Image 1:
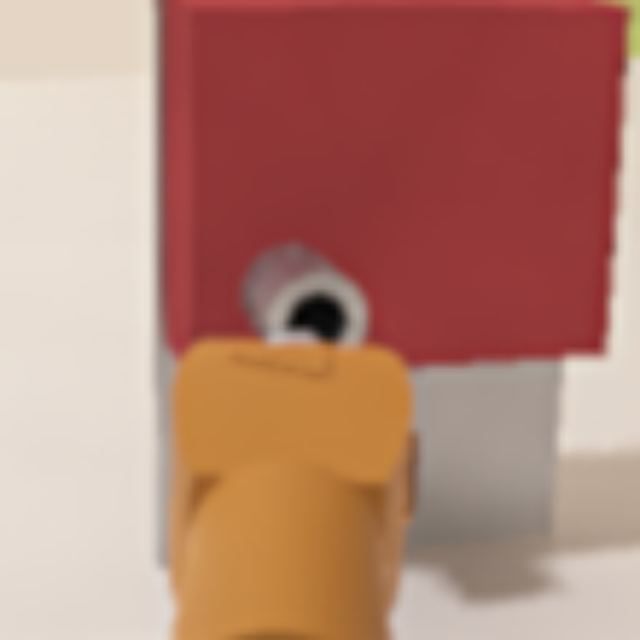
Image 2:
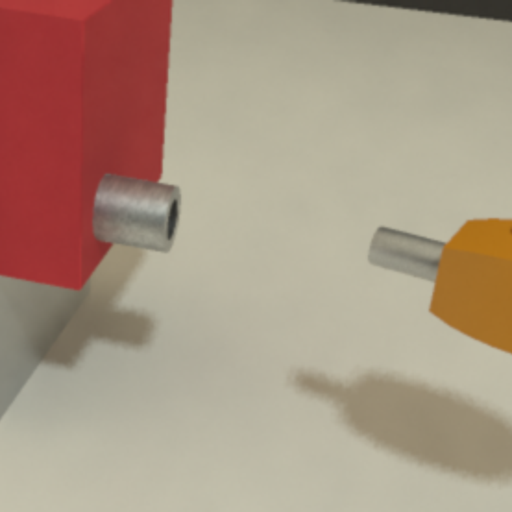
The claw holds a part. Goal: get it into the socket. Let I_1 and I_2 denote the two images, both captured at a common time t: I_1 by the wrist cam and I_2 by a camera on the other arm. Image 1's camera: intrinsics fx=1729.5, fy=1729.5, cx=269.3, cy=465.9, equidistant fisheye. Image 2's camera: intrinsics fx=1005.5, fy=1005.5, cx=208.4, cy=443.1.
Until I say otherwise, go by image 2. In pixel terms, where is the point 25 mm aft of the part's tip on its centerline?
(499, 278)
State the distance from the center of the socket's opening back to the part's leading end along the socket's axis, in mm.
45.0 mm
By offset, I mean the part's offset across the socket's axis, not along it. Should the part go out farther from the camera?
Yes
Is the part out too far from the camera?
No
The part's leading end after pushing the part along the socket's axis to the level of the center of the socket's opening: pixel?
(156, 205)
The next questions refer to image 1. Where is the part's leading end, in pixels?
(294, 362)
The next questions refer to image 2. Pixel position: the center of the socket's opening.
(172, 219)
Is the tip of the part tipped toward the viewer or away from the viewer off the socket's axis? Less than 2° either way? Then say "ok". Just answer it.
Away
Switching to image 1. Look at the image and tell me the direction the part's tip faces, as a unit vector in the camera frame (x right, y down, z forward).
[0.03, -0.34, 0.94]
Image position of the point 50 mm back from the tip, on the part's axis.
(286, 525)
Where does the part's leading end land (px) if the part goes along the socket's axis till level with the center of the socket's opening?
(211, 263)
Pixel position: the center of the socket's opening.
(317, 322)
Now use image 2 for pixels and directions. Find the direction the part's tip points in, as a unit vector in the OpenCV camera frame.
[-0.88, -0.32, 0.35]
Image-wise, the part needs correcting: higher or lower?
Lower
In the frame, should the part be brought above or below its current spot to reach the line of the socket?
Below
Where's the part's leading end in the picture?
(375, 245)
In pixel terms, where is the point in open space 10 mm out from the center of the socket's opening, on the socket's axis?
(216, 227)
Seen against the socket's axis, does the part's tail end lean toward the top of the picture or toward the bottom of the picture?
Down
